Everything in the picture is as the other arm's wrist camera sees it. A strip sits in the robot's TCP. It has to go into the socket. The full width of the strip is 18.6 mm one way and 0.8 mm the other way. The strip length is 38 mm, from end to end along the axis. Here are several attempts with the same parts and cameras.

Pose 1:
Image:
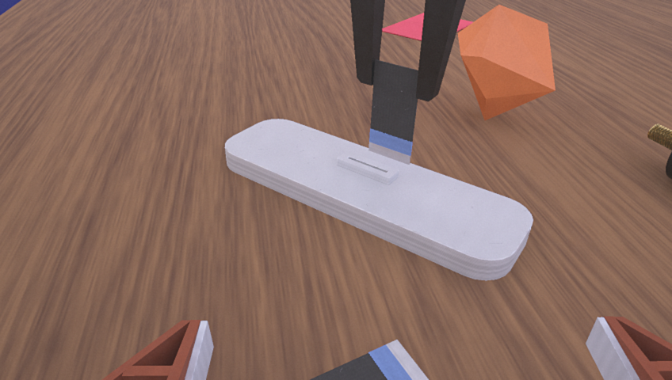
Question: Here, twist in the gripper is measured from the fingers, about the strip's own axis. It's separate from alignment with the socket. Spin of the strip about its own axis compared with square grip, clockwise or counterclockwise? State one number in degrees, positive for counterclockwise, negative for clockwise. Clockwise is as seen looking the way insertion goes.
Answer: 0

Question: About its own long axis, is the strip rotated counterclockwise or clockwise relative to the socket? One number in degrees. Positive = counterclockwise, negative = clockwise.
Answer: 0

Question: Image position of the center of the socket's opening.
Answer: (367, 164)

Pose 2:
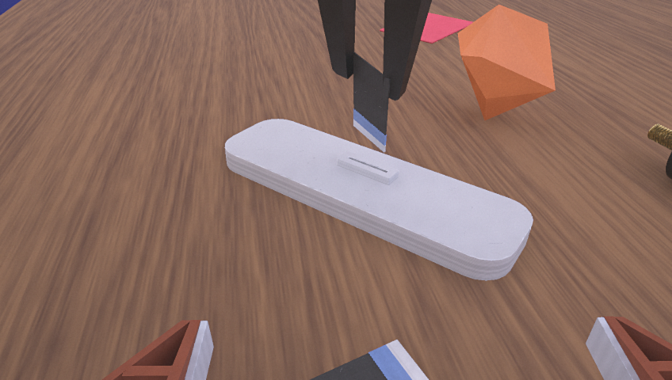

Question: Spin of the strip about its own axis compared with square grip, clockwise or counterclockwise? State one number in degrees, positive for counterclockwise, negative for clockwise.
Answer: -16

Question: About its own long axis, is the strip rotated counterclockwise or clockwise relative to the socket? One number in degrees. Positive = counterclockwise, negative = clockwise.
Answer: -16

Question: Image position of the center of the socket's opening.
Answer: (367, 164)

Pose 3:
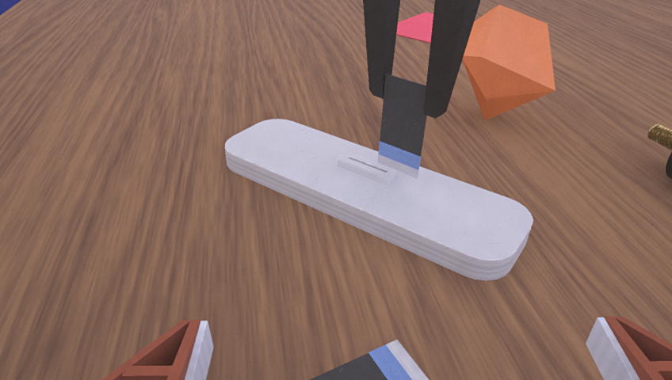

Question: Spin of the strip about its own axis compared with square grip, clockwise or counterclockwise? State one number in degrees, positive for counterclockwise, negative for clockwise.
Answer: 5

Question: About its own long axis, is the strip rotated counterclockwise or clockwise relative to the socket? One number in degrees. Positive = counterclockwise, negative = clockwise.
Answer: -3

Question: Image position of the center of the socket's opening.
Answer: (367, 164)

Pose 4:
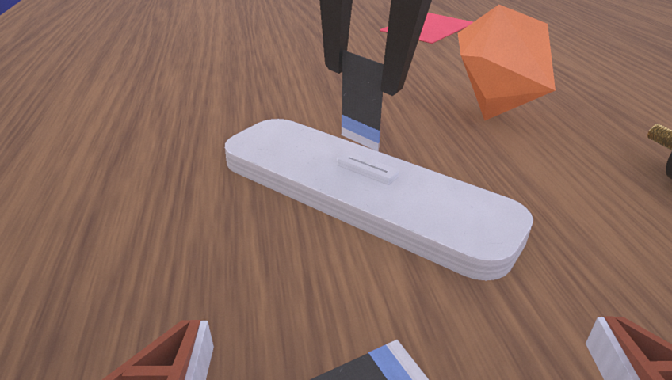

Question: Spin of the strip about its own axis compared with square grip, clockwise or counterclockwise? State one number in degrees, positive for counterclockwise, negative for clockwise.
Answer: -3

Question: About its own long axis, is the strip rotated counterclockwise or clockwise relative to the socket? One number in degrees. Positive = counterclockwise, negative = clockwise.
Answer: -3

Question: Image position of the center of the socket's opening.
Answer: (367, 164)

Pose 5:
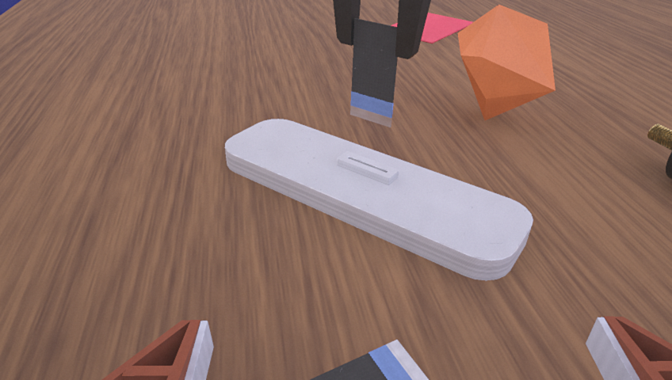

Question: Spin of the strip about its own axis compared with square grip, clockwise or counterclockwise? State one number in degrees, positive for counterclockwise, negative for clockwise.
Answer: 0

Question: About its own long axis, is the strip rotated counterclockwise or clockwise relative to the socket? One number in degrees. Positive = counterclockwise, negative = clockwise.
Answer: 0

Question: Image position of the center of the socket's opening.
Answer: (367, 164)

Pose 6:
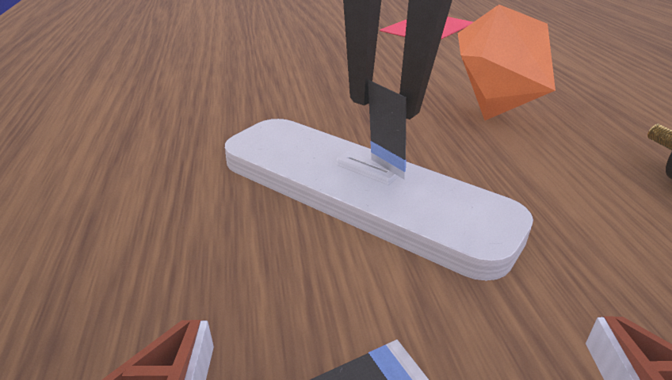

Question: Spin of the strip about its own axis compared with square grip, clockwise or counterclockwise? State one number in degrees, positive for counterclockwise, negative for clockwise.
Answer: -13

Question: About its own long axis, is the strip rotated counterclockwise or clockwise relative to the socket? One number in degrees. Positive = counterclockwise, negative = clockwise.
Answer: -13

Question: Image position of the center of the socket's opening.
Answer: (367, 164)

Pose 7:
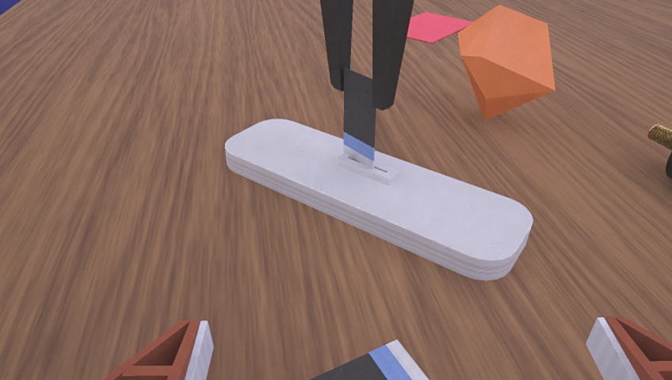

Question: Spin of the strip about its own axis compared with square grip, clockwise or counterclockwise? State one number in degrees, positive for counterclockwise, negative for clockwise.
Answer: 0

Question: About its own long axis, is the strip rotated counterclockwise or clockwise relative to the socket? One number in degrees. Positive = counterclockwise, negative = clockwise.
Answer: -15

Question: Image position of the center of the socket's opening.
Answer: (367, 164)

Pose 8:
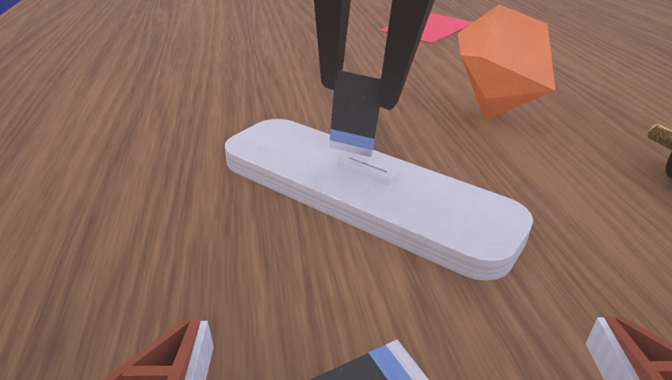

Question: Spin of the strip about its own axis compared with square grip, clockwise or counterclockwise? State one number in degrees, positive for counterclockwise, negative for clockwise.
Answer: 12

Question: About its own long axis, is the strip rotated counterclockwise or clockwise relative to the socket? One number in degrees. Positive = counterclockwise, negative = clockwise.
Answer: 21

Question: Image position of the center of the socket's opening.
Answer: (367, 164)
